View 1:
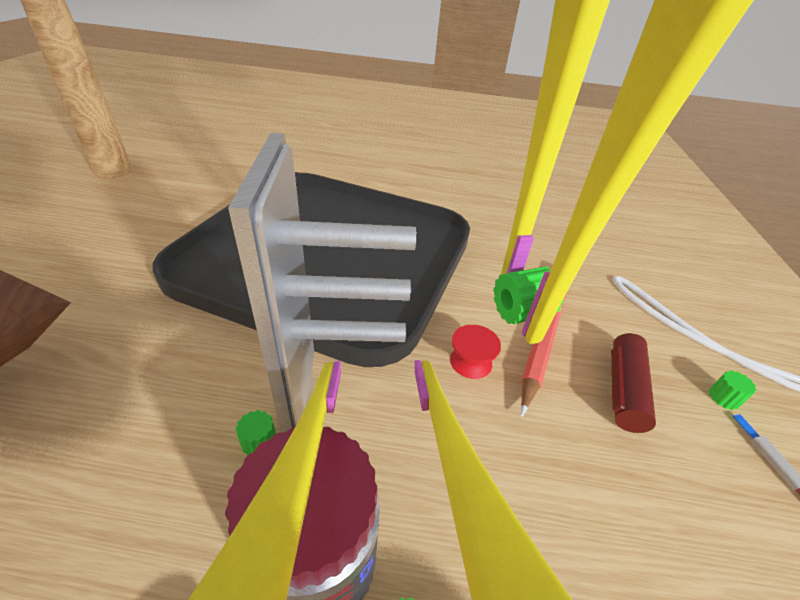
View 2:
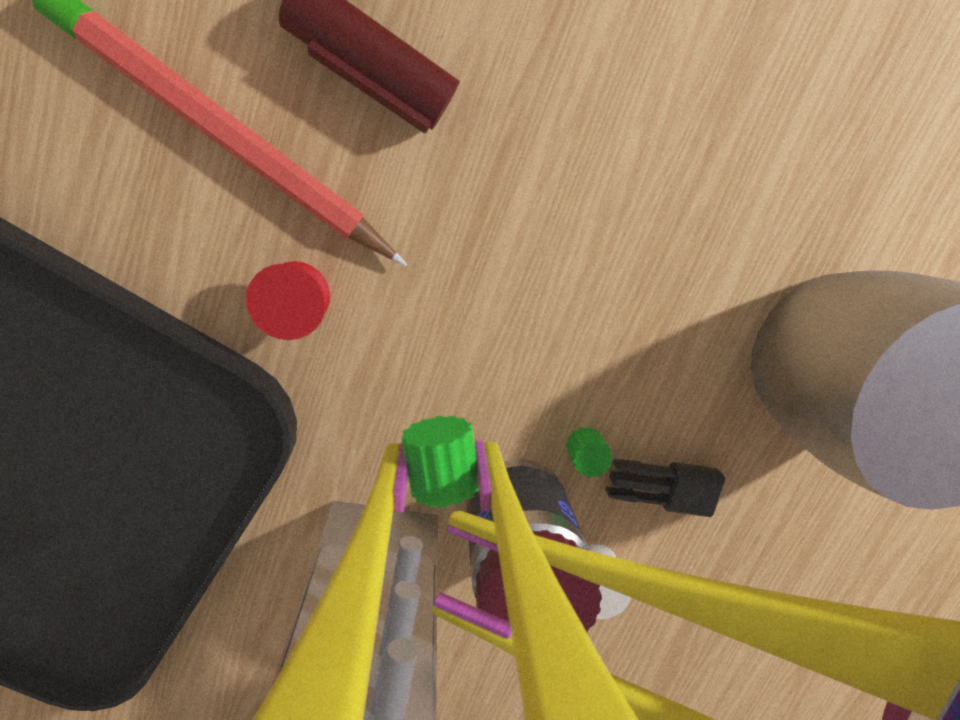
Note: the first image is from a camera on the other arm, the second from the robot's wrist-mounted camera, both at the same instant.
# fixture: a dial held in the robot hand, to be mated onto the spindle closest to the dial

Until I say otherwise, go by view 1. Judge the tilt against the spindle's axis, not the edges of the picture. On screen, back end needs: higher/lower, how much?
Lower, 12°
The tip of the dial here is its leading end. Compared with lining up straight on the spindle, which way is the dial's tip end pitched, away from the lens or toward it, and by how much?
Toward the lens, 14°
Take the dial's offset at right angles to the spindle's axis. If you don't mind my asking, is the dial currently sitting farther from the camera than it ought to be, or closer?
closer
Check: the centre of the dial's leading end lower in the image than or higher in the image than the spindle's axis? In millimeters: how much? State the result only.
lower, 1.8 mm
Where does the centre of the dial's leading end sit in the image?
(506, 299)
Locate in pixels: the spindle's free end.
(409, 290)
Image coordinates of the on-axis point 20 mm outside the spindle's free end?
(471, 292)
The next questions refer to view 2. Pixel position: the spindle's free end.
(407, 589)
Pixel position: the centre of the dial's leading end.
(445, 488)
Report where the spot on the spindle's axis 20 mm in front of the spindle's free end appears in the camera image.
(421, 520)
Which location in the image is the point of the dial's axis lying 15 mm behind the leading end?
(436, 430)
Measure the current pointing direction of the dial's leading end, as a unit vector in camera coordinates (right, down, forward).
[0.12, 0.94, 0.31]
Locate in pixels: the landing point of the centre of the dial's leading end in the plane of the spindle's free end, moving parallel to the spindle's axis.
(423, 595)
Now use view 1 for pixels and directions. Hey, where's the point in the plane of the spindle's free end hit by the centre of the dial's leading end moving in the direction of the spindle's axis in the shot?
(410, 295)
